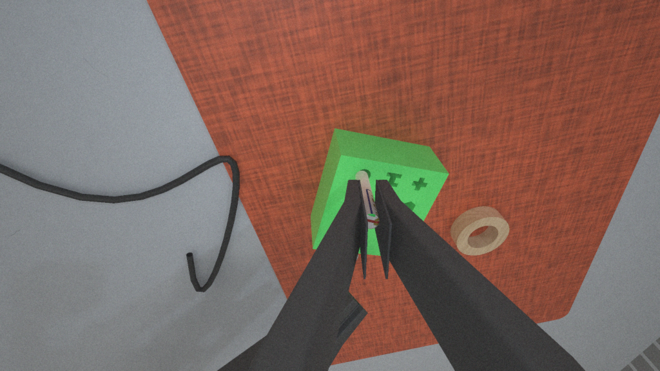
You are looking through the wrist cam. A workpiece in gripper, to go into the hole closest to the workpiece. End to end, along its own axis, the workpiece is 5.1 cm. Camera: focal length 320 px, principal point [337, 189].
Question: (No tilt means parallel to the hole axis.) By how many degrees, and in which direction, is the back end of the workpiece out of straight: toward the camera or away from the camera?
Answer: 15°, toward the camera
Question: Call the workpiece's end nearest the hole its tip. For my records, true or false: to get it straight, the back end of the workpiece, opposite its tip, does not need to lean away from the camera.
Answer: False
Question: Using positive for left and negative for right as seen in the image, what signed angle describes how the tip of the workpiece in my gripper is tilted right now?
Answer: -2°
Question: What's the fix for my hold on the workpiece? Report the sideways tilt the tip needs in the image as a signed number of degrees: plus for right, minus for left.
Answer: -2°
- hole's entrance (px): [363, 175]
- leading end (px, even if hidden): [361, 176]
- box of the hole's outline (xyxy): [356, 169, 370, 181]
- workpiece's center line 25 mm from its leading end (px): [365, 195]
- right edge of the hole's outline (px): [370, 173]
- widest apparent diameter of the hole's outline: 14 px
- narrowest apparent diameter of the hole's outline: 11 px
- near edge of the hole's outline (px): [361, 169]
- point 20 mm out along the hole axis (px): [371, 198]
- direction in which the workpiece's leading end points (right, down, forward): [0.00, -0.38, 0.92]
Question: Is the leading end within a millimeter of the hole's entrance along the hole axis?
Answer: yes
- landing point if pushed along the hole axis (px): [361, 175]
